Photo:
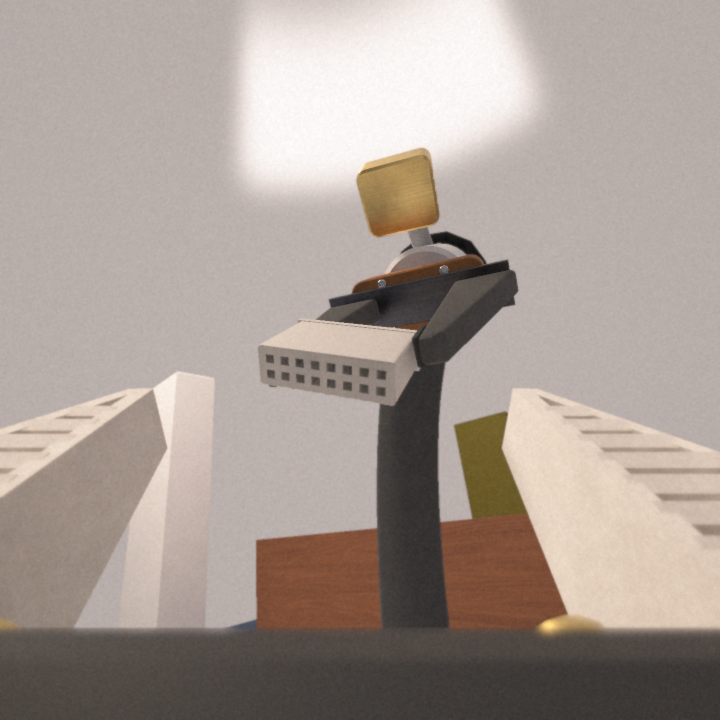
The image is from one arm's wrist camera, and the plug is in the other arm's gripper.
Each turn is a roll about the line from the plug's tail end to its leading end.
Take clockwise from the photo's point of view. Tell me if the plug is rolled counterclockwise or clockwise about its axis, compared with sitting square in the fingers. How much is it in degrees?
16° clockwise
